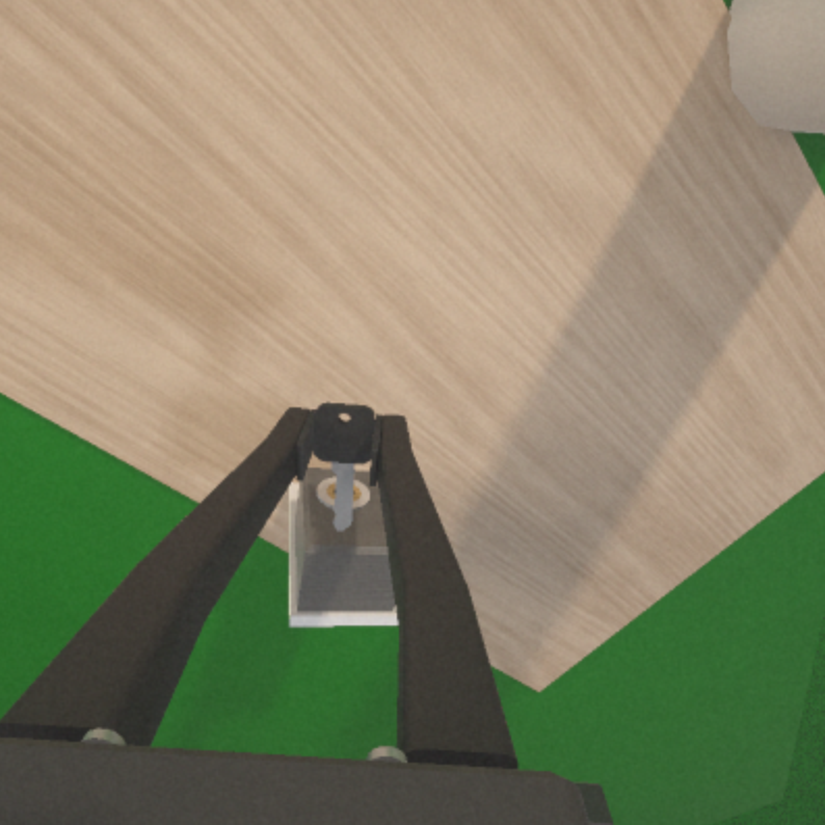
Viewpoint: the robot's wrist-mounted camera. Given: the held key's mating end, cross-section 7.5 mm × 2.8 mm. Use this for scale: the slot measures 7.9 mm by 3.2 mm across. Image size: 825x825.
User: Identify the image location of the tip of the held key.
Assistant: (340, 528)
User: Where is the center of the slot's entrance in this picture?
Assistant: (343, 492)
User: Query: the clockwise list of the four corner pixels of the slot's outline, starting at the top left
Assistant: (333, 489), (353, 490), (354, 495), (334, 494)
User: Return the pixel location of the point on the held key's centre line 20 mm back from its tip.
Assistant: (342, 477)
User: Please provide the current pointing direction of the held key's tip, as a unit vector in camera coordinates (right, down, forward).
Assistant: [-0.07, 0.92, 0.40]
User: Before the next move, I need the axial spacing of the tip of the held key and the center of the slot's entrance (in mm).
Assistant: 2.0
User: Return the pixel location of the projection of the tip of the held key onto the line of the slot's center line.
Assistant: (344, 487)
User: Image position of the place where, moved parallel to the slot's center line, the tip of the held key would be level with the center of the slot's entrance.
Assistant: (339, 532)
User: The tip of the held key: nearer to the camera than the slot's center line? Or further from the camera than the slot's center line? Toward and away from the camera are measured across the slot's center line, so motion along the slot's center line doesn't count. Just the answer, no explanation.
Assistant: Nearer
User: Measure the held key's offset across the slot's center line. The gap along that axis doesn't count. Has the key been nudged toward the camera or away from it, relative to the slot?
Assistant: Toward it
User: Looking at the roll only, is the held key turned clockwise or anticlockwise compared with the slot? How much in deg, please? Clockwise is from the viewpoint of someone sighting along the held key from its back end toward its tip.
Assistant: Hard to tell from this view: probably between 49.0° clockwise and 5.0° clockwise. I'd look again from closer, or from another side.
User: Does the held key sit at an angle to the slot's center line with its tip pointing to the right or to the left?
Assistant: Right
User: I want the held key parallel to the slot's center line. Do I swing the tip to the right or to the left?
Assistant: Left
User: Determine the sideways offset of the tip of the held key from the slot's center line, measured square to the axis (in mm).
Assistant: 24.8
